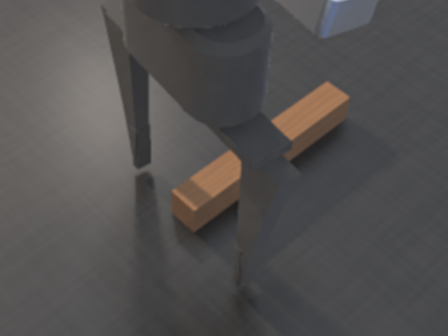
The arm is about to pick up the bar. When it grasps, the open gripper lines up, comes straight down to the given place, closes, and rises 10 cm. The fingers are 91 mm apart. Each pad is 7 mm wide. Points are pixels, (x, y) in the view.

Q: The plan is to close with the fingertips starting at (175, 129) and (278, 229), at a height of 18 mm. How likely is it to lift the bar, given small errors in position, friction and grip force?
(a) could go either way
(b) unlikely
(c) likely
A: a
